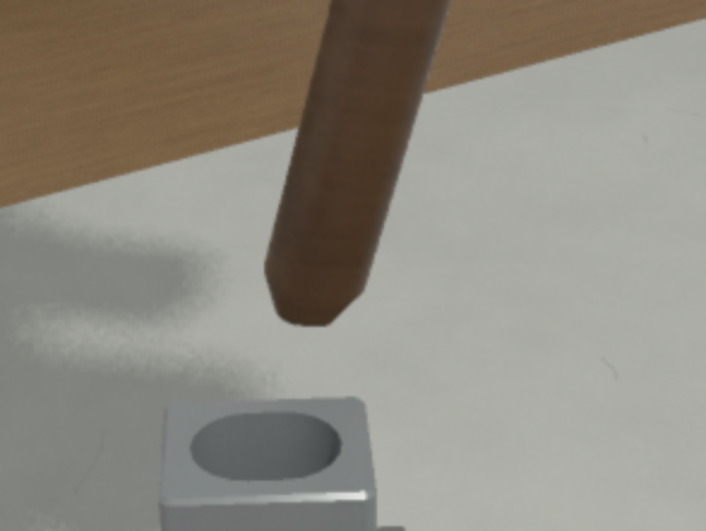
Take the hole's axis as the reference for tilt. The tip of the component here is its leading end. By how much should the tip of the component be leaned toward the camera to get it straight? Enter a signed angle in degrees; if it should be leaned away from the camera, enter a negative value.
7.8°

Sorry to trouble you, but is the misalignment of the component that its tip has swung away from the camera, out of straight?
Yes

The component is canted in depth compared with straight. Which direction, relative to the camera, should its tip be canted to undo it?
Toward the camera

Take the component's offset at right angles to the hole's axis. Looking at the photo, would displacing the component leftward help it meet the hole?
Yes

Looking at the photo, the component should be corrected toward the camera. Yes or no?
Yes

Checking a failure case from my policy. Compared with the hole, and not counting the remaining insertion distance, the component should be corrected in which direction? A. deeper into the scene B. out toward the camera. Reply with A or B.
B

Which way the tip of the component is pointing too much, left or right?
It points too much to the left.

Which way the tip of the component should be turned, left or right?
It should be turned to the right.

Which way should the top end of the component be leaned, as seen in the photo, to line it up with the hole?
Left

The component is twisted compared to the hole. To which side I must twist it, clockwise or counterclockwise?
Clockwise

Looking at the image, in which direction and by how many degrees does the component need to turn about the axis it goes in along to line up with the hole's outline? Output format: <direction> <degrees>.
clockwise 9.5

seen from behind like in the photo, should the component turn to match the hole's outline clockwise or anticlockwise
clockwise
